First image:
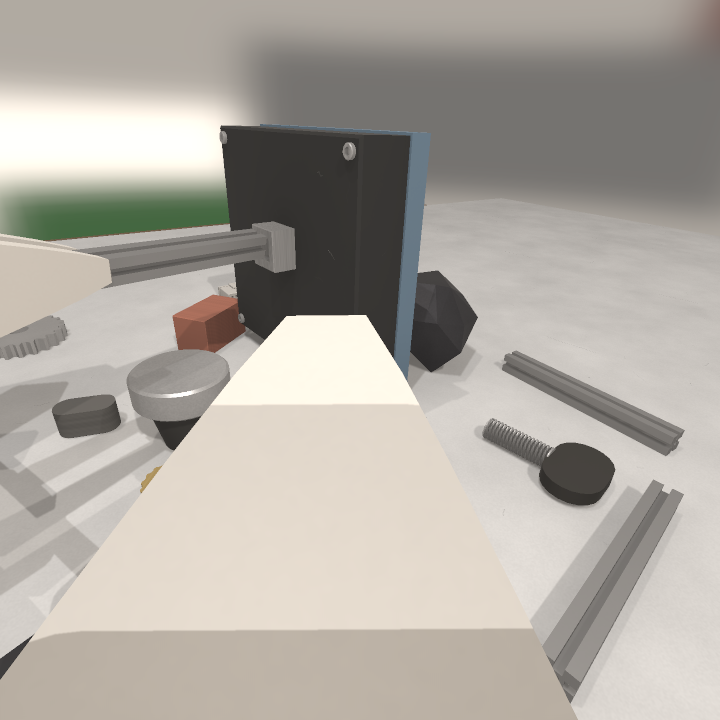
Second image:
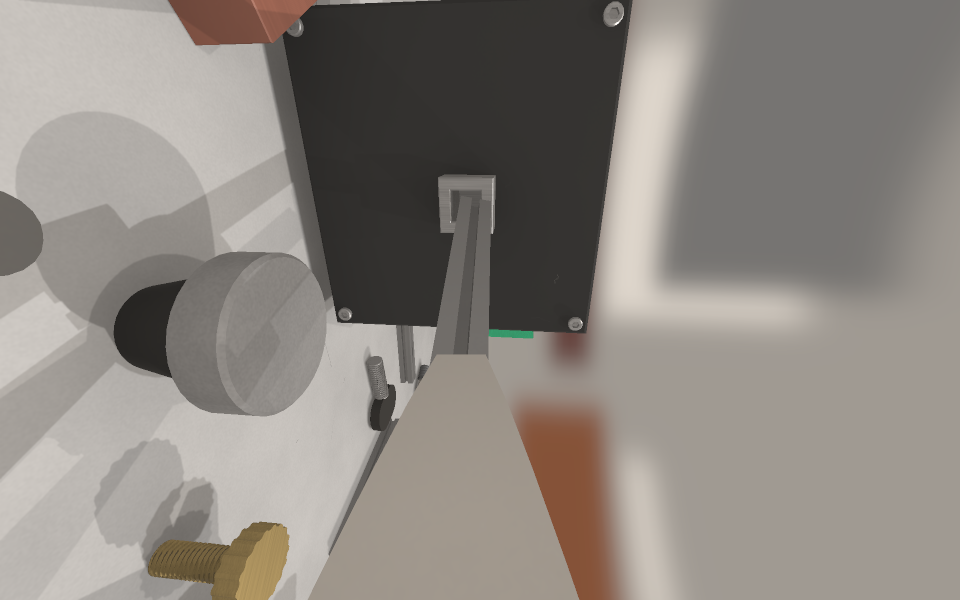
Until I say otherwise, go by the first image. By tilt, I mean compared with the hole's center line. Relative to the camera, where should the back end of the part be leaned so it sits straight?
Away from the camera
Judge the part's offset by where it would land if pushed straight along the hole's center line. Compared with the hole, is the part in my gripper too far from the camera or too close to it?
It's too close to the camera.
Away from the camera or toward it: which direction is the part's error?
Toward the camera.
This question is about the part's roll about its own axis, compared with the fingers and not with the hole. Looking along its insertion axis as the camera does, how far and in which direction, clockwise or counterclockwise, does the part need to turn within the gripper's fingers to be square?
It needs to turn 11° counterclockwise in the fingers.
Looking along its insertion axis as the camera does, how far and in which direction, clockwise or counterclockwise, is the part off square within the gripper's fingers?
It's 11° clockwise off square in the fingers.
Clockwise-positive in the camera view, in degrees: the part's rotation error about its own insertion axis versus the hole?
11°
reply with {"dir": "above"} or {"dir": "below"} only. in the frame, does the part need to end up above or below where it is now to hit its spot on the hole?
{"dir": "below"}
